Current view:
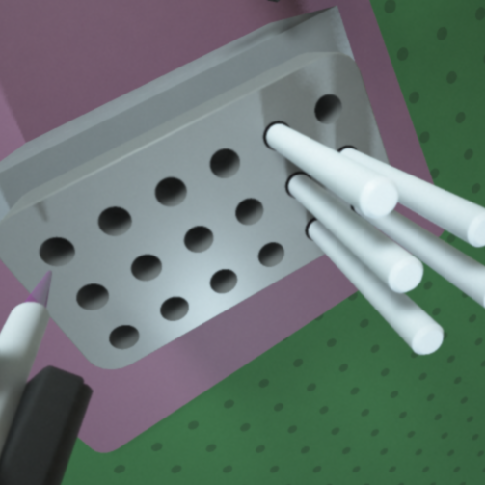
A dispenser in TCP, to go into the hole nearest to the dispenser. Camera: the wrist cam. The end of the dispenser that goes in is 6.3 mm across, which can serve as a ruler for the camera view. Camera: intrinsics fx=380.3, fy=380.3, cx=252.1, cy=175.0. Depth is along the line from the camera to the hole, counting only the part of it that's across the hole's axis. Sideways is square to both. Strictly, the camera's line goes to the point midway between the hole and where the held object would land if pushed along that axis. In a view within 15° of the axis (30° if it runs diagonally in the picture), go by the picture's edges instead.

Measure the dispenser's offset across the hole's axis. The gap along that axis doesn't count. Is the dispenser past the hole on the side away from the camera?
No
